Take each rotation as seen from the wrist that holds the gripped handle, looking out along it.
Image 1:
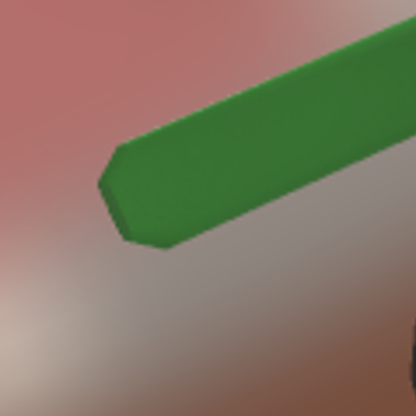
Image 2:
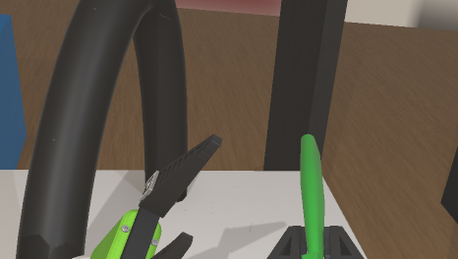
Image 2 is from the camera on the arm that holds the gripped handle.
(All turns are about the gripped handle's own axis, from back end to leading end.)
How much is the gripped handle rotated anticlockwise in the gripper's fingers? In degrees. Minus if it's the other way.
18
